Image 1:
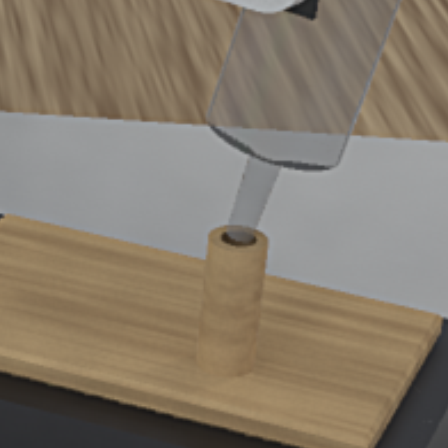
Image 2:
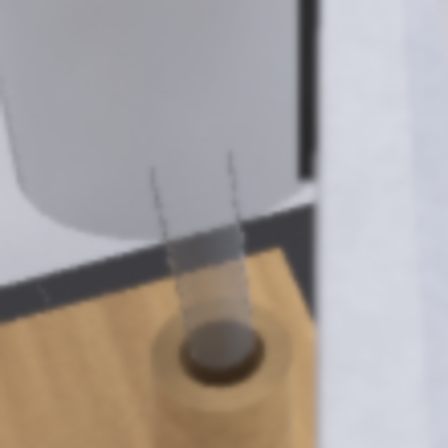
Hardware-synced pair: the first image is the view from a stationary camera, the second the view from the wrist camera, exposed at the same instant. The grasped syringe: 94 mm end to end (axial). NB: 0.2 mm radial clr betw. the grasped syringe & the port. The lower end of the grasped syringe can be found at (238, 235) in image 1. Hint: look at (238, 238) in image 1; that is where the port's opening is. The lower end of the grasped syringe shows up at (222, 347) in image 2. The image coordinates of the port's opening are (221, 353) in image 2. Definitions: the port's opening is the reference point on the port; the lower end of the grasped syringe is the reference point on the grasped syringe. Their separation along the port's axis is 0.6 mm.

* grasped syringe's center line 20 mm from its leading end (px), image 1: (277, 127)
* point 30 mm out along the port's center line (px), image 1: (257, 67)
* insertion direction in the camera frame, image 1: [-0.06, 0.84, 0.53]
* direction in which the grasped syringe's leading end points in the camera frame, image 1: [-0.27, 0.81, 0.52]
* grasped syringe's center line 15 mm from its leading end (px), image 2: (192, 172)
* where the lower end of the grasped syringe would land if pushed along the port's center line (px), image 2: (223, 353)
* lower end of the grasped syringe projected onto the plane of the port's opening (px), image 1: (238, 238)
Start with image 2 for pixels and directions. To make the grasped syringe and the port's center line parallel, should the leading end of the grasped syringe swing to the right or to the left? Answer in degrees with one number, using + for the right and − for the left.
-7
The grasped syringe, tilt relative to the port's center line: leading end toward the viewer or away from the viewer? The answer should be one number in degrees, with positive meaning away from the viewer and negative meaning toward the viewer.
-10
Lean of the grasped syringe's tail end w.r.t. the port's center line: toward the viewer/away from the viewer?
away
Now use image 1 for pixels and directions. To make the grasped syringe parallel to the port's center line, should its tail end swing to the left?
yes
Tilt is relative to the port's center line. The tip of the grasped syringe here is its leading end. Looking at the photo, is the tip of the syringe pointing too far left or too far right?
It's pointing too far left.
